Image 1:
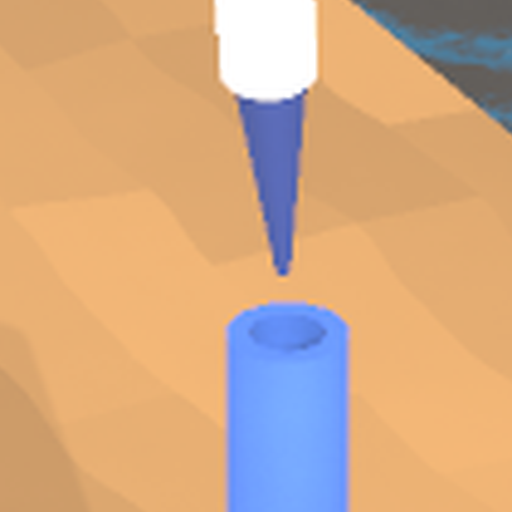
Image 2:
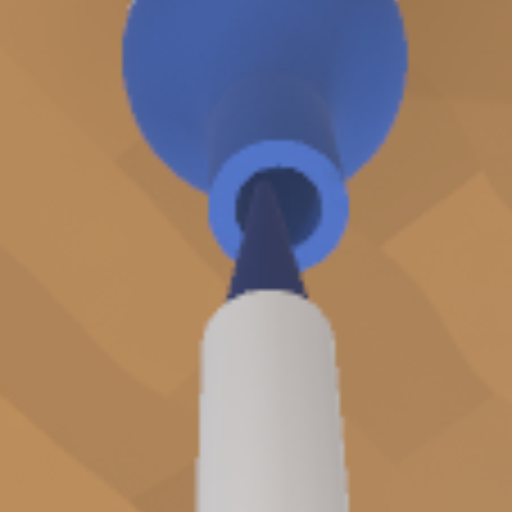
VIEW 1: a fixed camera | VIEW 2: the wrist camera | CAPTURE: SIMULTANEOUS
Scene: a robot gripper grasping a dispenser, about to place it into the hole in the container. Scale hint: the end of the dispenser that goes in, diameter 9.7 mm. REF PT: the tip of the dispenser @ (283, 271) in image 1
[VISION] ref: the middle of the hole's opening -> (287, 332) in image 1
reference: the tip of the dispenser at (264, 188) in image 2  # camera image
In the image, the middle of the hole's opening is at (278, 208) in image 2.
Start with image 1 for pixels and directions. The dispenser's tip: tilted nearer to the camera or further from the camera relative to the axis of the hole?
Further
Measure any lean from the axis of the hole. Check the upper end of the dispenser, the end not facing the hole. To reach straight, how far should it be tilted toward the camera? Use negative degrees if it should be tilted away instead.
-9°
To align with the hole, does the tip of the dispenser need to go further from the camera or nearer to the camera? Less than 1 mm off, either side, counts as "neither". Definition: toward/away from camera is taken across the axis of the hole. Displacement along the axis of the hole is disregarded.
Nearer
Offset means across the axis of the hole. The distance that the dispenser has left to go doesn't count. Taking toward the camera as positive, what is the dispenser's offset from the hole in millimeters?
-4.9 mm
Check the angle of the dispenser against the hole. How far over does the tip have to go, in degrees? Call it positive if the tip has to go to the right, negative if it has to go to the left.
-3°
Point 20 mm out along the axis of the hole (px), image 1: (287, 198)
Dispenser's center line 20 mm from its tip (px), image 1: (274, 149)
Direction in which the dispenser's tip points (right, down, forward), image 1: [-0.02, 0.78, 0.62]
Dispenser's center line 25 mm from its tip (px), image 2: (267, 305)
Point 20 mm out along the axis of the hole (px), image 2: (284, 269)
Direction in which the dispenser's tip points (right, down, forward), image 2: [-0.02, -0.58, 0.81]
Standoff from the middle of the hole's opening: 6.6 mm
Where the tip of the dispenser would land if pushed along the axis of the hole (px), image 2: (262, 170)
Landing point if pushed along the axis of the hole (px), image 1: (283, 314)
